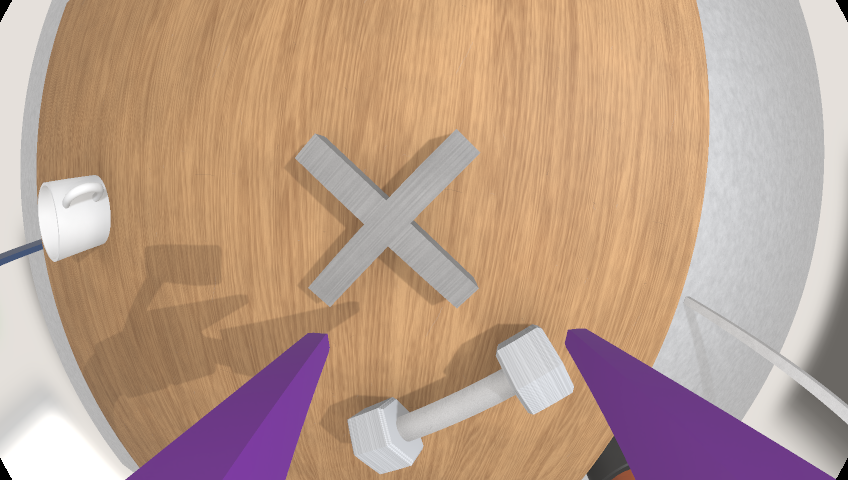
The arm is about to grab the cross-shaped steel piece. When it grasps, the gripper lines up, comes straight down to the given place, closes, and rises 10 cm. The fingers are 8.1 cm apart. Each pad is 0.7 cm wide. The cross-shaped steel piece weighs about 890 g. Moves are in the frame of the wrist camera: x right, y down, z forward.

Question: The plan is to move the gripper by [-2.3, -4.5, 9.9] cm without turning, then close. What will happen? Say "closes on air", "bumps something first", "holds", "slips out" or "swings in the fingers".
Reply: holds
